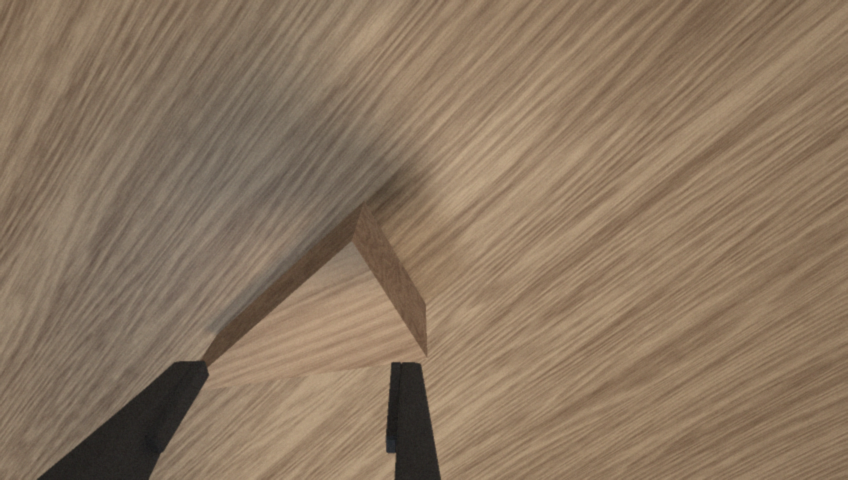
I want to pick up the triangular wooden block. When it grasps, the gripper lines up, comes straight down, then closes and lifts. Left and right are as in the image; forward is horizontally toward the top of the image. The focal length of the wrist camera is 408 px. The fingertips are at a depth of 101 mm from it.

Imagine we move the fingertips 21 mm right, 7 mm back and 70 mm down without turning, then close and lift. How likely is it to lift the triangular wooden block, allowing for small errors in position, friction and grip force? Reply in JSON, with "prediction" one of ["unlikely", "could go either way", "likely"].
{"prediction": "unlikely"}
